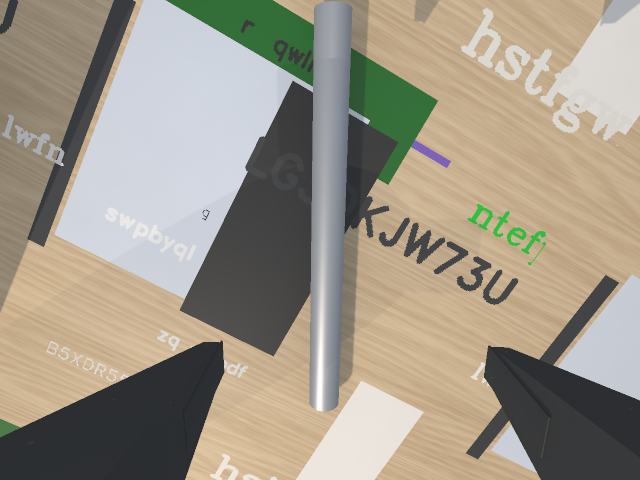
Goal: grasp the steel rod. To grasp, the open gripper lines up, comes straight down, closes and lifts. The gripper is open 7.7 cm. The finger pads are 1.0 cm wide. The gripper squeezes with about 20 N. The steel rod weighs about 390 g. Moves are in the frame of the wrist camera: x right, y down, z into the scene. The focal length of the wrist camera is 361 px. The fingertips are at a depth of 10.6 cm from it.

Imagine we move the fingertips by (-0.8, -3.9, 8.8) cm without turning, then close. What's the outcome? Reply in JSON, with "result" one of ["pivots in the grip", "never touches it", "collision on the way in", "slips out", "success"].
{"result": "success"}
